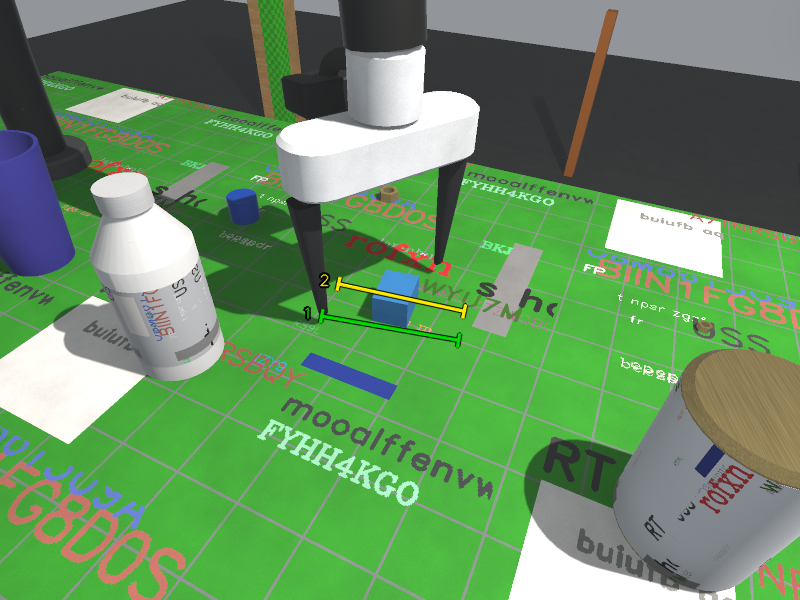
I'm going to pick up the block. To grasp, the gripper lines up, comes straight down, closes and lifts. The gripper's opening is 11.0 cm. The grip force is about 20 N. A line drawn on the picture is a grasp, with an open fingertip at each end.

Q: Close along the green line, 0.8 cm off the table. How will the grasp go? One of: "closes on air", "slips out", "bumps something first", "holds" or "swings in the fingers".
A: closes on air
